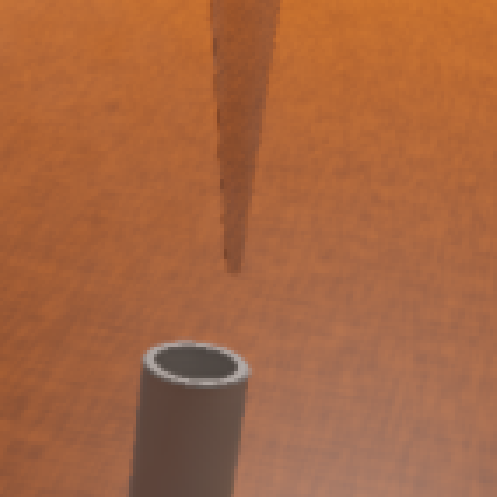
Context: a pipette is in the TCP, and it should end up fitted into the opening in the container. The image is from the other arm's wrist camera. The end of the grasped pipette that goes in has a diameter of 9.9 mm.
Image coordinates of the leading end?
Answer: (233, 271)
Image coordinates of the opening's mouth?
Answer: (196, 362)
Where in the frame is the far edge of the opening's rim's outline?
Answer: (198, 346)
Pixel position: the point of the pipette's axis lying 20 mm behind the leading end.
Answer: (240, 117)
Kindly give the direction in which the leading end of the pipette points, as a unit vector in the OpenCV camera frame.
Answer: [0.01, 0.92, 0.40]
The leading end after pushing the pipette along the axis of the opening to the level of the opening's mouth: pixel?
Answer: (217, 393)
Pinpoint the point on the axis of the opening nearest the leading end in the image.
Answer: (210, 244)
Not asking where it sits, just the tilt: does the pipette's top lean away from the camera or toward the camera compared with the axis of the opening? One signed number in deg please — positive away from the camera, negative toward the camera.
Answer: 2.5
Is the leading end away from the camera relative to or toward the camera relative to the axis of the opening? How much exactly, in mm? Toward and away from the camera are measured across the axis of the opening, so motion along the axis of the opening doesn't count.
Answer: 9.6 mm toward
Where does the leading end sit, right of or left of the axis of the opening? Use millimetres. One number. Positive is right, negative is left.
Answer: 3.4
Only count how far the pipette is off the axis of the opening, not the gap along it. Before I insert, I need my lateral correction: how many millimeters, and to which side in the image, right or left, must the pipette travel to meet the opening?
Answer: 3.4 mm, left
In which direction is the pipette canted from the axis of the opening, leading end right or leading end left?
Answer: Right
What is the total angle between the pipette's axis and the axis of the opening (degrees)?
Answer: 5.0
